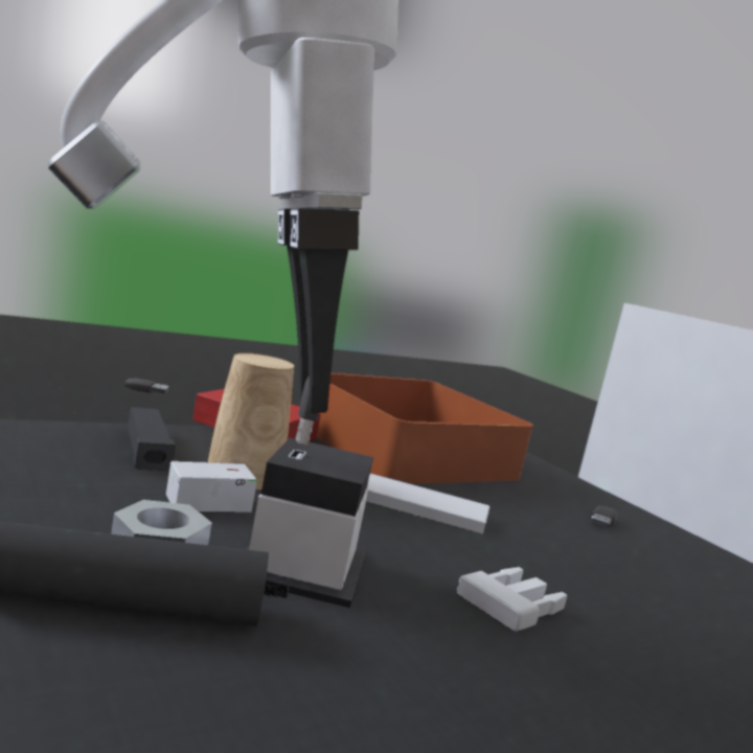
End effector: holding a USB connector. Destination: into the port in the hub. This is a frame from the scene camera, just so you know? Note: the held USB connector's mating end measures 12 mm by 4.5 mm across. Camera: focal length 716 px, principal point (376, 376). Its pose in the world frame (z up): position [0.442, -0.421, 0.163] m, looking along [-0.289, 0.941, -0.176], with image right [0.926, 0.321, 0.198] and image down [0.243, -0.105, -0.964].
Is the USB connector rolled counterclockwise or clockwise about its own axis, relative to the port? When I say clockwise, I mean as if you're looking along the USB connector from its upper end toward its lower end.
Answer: counterclockwise
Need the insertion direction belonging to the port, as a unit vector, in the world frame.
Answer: [0.00, 0.00, -1.00]
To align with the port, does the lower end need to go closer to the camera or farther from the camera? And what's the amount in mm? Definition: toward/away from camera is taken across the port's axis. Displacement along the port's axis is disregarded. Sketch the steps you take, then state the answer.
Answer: Lower end at (301, 442), port at (297, 454)
Gap along the axis ≈ 7.4 mm
Pushed straight in, it lands at (298, 457)
Its miss has a component of 2.6 px closer to the camera
Scale that way ≈ 0.62 px/mm
Offset = 2.6 / 0.62 = 4.2 mm
=> farther, 4.2 mm
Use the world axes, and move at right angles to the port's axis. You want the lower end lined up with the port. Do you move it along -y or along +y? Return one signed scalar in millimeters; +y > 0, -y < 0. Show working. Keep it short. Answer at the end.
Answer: Move right ≈ -1.0 mm, along [0.93, 0.38, 0.00]
Move farther from the camera ≈ 4.2 mm, along [-0.38, 0.93, 0.00]
y: -1.0 × 0.38 + 4.2 × 0.93 = 3.5 mm
=> 3.5
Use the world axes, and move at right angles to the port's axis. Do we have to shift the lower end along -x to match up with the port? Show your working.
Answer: Move right ≈ -1.0 mm, along [0.93, 0.38, 0.00]
Move farther from the camera ≈ 4.2 mm, along [-0.38, 0.93, 0.00]
x: -1.0 × 0.93 + 4.2 × -0.38 = -2.5 mm
=> yes
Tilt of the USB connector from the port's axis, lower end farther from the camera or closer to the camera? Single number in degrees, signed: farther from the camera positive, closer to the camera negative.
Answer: -11
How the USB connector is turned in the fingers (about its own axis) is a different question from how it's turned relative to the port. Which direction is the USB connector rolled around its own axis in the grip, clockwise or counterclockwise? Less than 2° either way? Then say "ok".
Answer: clockwise
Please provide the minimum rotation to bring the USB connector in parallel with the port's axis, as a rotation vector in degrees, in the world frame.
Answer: [11, 2, 0]
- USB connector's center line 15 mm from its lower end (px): (308, 412)
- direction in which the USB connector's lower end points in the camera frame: [-0.23, 0.97, -0.01]
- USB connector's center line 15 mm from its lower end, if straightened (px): (307, 413)
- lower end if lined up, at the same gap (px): (300, 440)
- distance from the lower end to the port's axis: 4.3 mm
